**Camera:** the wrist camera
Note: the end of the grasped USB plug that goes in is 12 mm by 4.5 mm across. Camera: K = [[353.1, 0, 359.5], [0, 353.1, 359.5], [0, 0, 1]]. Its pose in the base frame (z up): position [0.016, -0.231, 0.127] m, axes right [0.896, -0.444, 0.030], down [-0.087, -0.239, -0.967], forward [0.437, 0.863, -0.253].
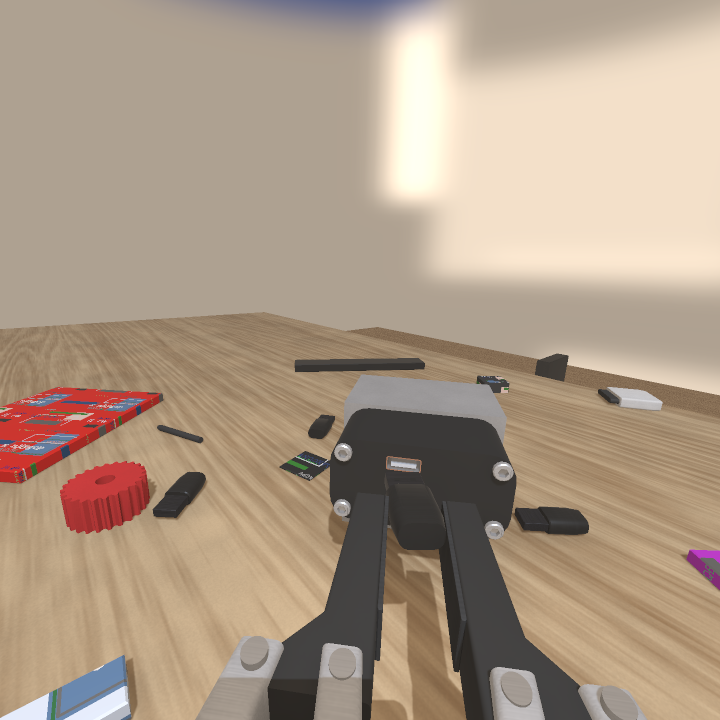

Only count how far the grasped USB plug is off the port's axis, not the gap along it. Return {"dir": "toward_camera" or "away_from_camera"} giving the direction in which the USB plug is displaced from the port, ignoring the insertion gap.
{"dir": "toward_camera"}

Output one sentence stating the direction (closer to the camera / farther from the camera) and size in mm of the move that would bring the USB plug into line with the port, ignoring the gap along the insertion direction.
Move it 1.4 mm farther from the camera.

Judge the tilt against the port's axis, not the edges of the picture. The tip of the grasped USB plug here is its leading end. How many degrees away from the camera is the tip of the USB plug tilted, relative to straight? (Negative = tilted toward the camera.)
6.5°

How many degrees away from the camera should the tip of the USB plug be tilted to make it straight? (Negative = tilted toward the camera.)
-6.5°

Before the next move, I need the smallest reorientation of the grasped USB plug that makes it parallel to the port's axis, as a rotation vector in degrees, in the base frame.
[5, -3, -13]

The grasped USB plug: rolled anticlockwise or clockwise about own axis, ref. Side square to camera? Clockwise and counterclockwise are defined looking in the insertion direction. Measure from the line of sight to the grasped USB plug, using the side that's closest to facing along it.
Clockwise

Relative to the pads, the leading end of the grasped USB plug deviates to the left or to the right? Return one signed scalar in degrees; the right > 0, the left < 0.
-9.2

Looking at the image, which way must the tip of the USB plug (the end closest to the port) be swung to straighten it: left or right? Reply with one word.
right

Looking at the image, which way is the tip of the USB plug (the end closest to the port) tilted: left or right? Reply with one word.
left

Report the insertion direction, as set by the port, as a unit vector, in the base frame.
[0.60, 0.80, 0.00]
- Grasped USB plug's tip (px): [401, 477]
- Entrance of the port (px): [403, 464]
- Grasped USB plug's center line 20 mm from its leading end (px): [413, 510]
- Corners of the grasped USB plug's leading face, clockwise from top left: [384, 471], [419, 471], [418, 483], [384, 483]
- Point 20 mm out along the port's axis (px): [399, 497]
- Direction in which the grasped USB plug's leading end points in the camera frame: [-0.05, -0.16, 0.99]
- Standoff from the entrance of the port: 10.9 mm
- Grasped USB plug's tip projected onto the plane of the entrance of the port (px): [403, 461]
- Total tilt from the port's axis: 14.2°
